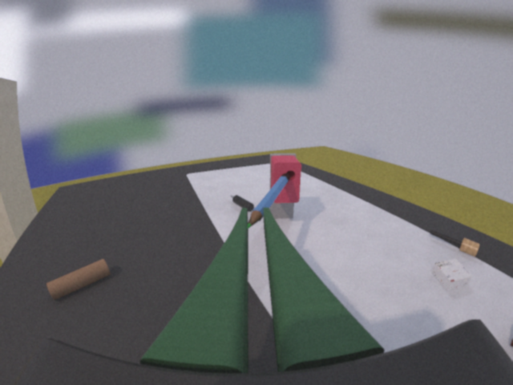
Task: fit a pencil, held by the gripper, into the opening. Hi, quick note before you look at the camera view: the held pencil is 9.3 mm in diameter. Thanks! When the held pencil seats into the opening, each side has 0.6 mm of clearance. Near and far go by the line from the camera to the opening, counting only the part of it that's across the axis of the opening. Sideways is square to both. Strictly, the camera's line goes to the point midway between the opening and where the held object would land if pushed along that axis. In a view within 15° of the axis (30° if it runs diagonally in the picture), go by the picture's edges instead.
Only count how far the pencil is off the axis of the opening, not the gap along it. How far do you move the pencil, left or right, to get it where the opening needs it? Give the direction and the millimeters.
5.1 mm right
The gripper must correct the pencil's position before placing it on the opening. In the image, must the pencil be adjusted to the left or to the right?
To the right
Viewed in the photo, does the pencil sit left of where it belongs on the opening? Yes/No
Yes
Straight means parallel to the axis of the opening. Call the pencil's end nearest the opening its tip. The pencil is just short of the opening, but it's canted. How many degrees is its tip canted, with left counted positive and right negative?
-19°
